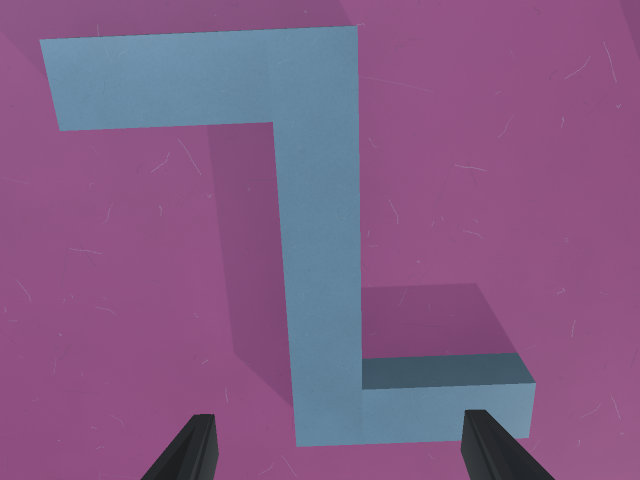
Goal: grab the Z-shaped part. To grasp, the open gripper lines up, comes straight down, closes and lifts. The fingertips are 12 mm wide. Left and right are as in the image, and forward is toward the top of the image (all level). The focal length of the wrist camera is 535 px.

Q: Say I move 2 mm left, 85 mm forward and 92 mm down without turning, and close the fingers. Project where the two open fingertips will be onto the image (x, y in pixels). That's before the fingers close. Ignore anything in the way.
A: [241, 22] and [411, 19]

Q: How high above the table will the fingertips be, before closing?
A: 13 mm

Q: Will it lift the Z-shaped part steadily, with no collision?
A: No

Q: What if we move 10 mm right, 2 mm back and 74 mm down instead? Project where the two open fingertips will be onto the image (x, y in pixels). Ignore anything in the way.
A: [281, 289] and [437, 287]

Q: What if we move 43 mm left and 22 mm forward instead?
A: [3, 352] and [268, 347]
